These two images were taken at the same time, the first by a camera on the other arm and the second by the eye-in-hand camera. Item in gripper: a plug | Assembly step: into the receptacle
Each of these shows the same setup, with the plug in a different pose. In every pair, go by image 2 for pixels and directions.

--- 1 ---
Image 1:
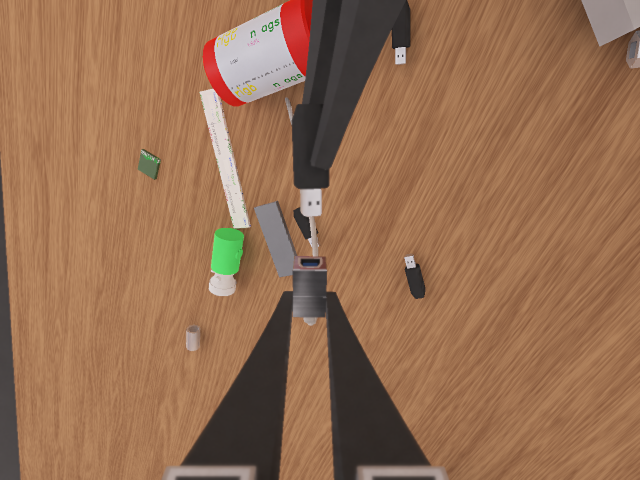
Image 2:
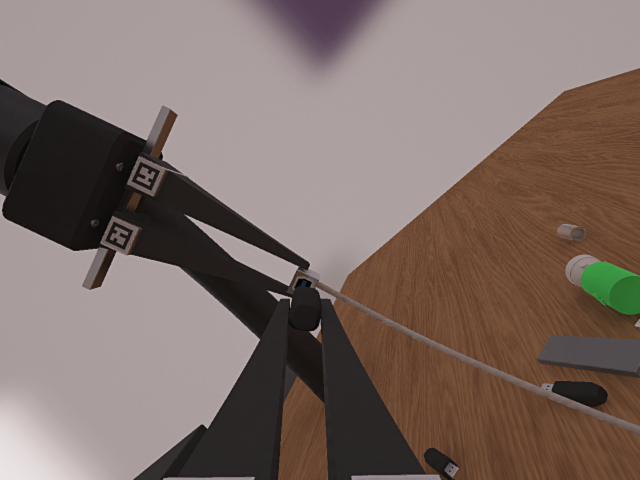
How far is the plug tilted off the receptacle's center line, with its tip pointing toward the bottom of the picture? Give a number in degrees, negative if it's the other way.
0
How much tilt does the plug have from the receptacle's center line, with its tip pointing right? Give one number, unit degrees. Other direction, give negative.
-4
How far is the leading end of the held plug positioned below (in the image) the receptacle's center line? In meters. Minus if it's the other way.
0.0019
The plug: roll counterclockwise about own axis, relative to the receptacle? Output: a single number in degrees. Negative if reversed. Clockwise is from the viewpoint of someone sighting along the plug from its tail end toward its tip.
15
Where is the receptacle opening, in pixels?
(302, 286)
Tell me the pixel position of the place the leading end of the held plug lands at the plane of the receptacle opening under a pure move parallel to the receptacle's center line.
(308, 289)

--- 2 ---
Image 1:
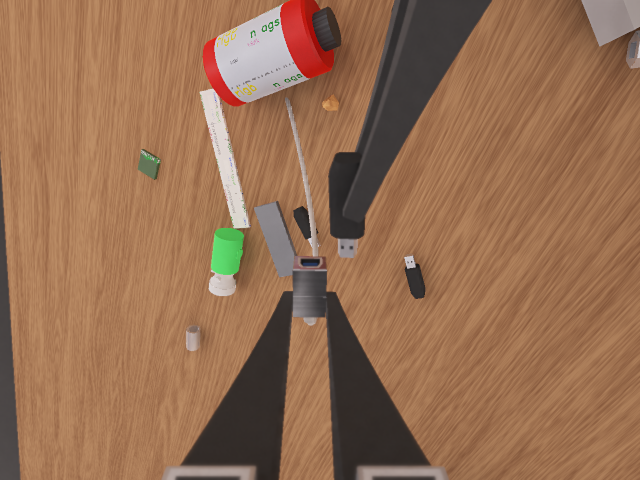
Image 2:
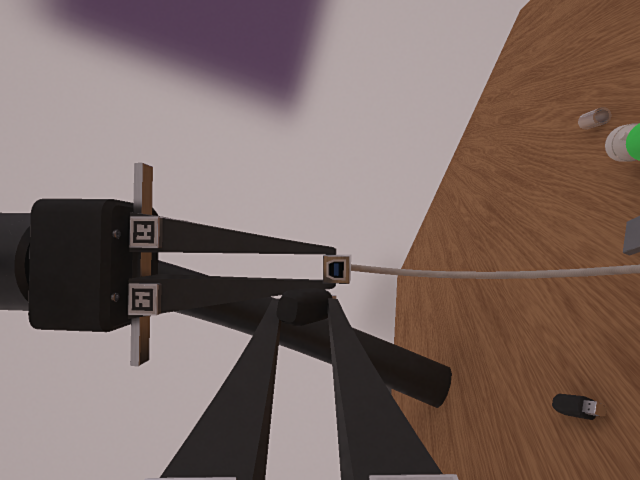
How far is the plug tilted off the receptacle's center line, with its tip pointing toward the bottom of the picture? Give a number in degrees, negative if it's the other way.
4
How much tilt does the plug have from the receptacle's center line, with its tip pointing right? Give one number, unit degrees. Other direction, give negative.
16
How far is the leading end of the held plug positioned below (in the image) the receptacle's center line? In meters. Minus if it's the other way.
0.0158
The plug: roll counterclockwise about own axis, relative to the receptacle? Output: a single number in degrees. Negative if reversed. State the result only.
-8
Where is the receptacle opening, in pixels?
(336, 269)
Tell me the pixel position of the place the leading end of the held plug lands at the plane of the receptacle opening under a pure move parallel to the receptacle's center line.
(330, 300)

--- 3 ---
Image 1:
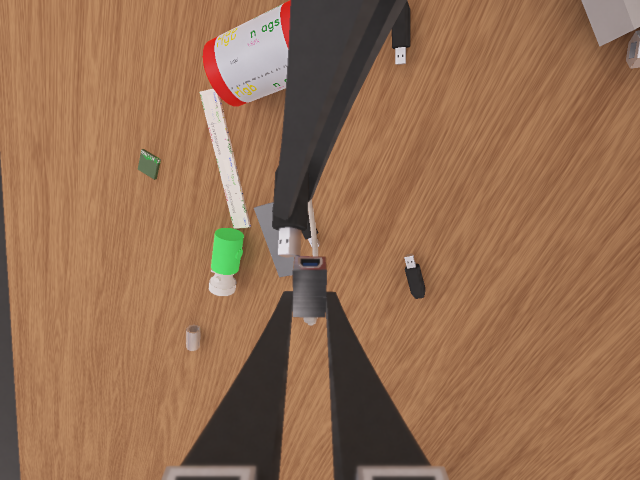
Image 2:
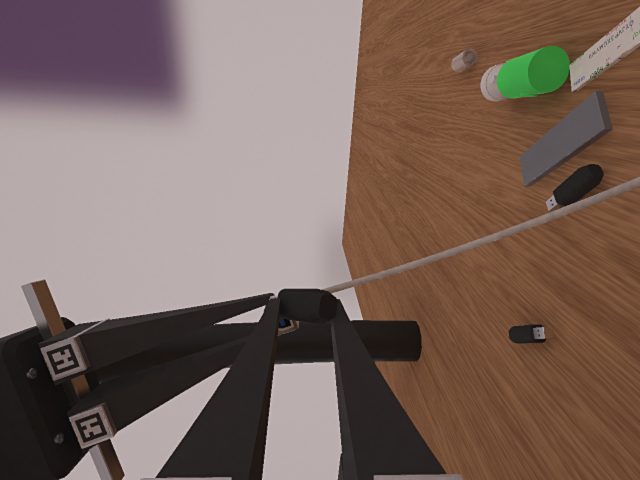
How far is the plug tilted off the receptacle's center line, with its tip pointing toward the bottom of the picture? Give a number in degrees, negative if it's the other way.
9
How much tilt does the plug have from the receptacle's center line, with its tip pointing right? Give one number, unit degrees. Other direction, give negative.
-33
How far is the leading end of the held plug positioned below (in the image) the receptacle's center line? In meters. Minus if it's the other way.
-0.0093
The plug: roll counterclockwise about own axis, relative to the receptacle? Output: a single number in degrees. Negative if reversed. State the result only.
-34
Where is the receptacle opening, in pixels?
(281, 320)
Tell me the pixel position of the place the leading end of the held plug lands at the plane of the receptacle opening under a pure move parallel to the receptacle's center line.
(275, 302)

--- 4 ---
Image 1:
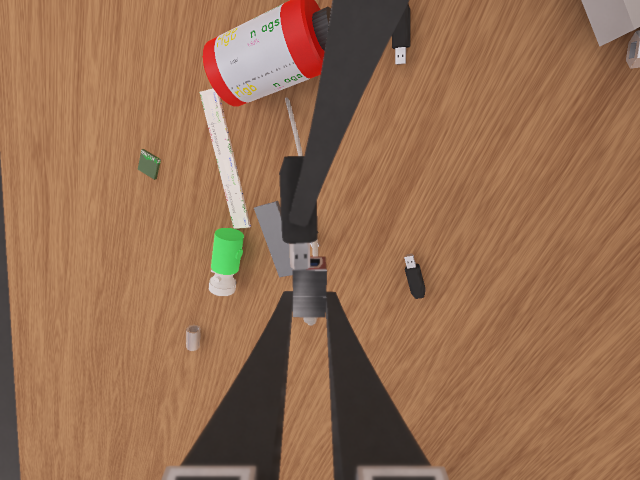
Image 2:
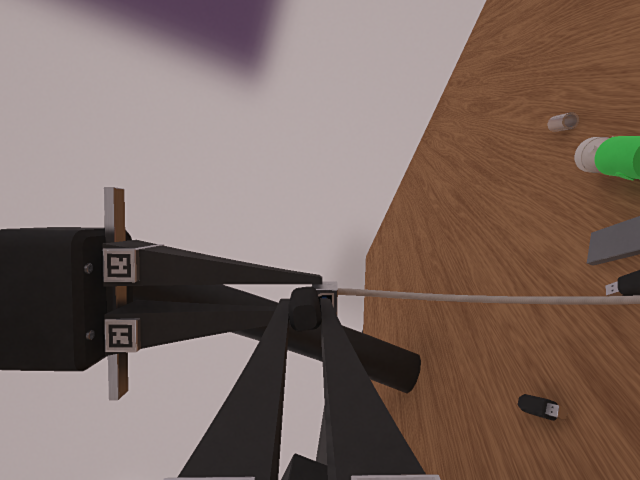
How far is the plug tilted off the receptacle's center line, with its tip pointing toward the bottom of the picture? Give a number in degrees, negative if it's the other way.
2
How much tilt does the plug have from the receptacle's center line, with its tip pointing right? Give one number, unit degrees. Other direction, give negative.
-4
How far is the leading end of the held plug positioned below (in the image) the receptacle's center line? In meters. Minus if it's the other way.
-0.0041
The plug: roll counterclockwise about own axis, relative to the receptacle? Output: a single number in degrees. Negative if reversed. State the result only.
8
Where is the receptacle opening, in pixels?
(324, 303)
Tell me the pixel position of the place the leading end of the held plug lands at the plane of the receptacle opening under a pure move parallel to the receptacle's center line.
(305, 295)
